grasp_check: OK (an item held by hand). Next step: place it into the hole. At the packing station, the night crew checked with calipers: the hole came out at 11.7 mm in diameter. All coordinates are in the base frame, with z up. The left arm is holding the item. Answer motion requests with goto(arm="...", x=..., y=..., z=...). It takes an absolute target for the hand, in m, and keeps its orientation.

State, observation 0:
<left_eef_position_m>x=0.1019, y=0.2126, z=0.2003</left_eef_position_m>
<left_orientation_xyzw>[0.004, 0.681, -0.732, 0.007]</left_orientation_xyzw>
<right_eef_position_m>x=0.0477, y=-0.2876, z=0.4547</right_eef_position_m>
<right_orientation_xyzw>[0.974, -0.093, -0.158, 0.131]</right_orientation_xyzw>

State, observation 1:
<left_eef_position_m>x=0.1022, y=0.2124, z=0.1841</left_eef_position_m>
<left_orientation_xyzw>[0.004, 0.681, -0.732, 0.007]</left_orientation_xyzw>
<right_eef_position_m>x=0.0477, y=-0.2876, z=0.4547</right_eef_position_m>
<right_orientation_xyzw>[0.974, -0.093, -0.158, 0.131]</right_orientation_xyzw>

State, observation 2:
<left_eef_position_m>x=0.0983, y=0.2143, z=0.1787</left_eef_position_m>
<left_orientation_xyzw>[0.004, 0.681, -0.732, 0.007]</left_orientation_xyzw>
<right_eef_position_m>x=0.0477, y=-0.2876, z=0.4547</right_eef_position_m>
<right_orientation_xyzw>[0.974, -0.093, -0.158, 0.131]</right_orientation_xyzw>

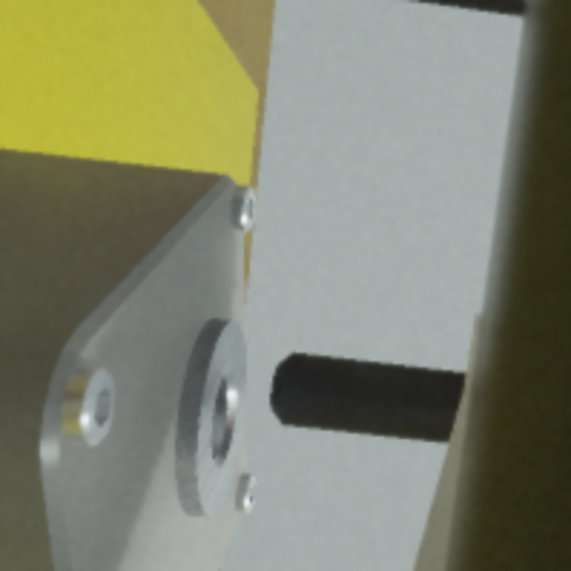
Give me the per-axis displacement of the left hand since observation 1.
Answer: x=-0.0039, y=0.0019, z=-0.0054

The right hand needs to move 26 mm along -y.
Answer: goto(arm="right", x=0.0477, y=-0.3136, z=0.4547)

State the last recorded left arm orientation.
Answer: [0.004, 0.681, -0.732, 0.007]
